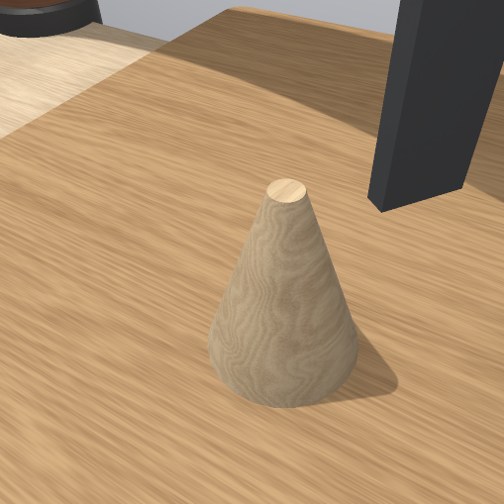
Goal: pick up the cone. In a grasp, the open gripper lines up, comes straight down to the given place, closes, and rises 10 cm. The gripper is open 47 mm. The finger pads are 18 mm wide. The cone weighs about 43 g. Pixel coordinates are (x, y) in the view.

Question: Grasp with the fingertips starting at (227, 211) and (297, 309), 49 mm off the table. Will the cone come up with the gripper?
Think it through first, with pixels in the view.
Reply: Way in: clear.
The fingers overlap it by 21 mm from their tips.
Width at the pads: 23 mm
Once gripped, the pads press on it about 20° from head-on.
Weight: about 43 g
Center of mass: (283, 302), 6 mm horizontally from the middle of where it's gripped
The pads can hold that.
Answer: Yes.
